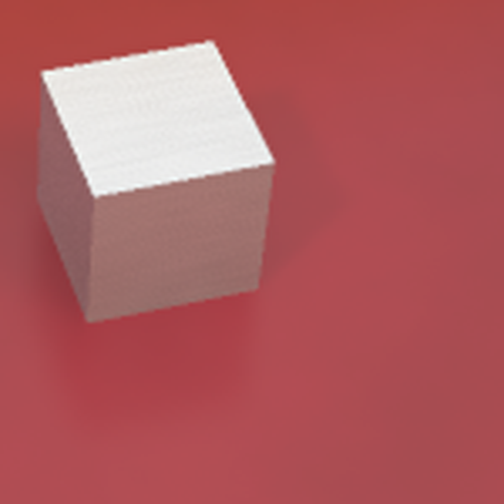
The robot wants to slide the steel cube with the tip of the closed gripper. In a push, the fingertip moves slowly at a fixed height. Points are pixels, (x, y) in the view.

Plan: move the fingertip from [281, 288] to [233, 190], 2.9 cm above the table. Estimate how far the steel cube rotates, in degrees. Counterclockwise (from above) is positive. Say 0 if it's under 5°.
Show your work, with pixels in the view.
In the view, it goes mostly up.
The center of mass is at [150, 181].
The push's line passes right of the center of mass.
Pushing up, right of the center of mass, turns it counterclockwise.
Answer: 28
